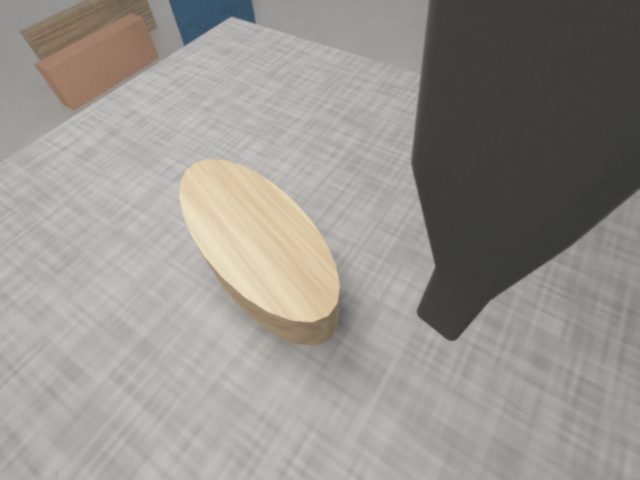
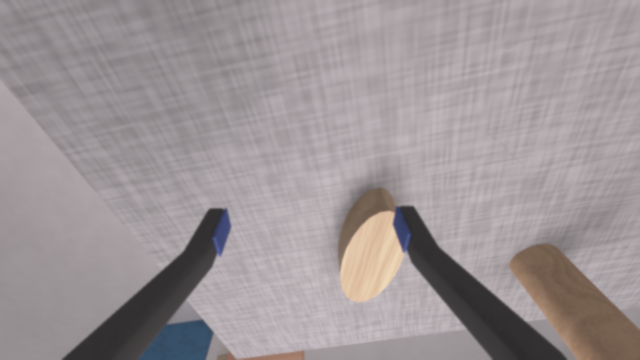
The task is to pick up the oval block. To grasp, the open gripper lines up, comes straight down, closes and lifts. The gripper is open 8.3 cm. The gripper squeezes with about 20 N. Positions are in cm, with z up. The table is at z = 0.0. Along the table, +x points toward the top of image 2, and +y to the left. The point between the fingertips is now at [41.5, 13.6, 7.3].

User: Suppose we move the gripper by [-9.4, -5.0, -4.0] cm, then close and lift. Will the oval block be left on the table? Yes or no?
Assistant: Yes

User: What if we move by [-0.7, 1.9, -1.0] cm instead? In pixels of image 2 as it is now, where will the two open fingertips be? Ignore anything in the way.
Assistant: [201, 214] and [353, 212]

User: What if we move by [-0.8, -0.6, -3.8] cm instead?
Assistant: [257, 186] and [385, 185]

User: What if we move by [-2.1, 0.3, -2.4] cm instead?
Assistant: [241, 217] and [374, 215]

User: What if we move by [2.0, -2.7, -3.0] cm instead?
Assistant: [285, 152] and [432, 151]

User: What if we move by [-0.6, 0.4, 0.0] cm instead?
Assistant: [223, 226] and [383, 223]

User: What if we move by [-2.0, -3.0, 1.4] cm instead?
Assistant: [291, 265] and [454, 262]

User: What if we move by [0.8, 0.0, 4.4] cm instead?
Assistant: [193, 284] and [429, 279]

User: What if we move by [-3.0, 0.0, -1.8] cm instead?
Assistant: [246, 234] and [379, 232]
